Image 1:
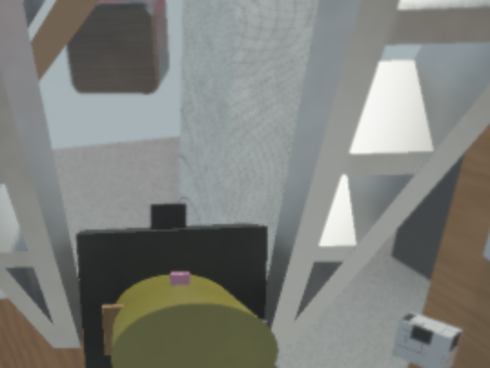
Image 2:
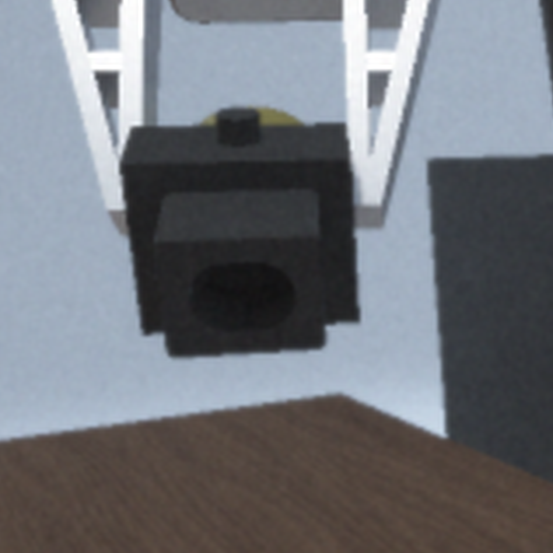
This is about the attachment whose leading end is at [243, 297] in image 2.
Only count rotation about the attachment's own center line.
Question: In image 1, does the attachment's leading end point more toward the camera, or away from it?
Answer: away
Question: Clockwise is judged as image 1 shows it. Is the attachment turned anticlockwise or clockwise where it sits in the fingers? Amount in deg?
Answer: anticlockwise, 1 degree
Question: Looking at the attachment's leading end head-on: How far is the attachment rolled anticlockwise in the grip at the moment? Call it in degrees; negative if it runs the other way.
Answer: -1
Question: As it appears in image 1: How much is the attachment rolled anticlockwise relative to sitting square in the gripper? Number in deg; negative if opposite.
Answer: 1
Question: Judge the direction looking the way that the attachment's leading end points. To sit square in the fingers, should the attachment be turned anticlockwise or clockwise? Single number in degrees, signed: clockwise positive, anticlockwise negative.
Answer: 1
